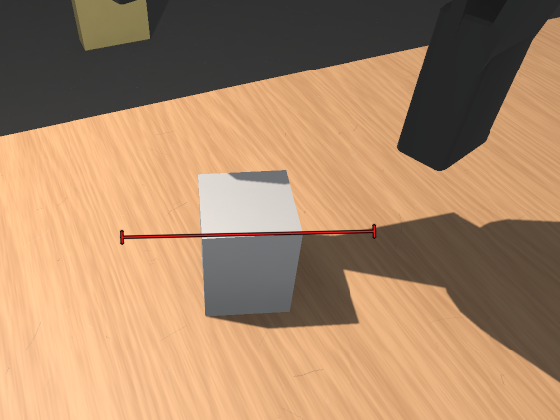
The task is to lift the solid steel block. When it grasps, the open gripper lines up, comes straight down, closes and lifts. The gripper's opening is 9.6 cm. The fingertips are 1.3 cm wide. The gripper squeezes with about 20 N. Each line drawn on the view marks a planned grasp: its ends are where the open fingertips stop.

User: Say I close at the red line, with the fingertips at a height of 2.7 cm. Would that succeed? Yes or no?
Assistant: Yes
